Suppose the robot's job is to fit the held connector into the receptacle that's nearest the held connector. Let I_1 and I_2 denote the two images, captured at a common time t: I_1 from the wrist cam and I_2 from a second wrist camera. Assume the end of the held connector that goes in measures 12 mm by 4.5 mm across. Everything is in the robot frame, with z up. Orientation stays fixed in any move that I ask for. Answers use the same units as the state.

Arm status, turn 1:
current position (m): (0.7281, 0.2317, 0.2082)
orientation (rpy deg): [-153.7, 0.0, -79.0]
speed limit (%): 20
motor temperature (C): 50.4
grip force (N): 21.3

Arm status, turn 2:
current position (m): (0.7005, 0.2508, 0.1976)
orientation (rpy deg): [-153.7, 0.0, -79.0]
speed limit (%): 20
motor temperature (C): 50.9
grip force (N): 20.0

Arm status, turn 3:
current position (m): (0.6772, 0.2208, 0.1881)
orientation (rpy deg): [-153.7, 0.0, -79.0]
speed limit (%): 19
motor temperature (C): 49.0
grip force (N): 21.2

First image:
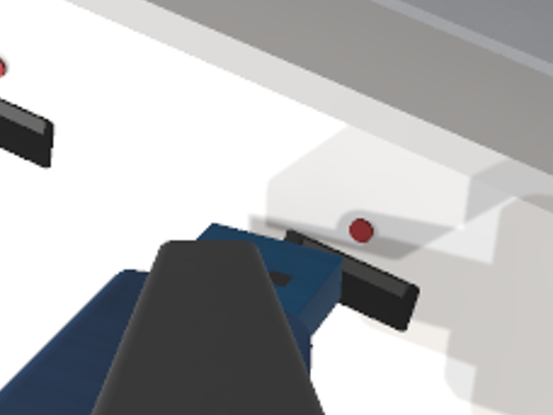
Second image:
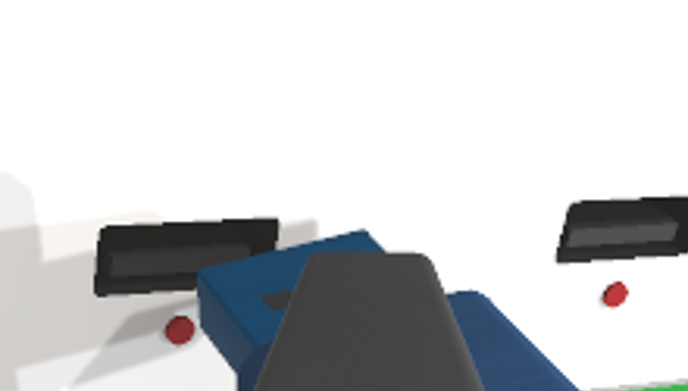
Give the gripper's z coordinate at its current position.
0.1881 m

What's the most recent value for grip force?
21.2 N
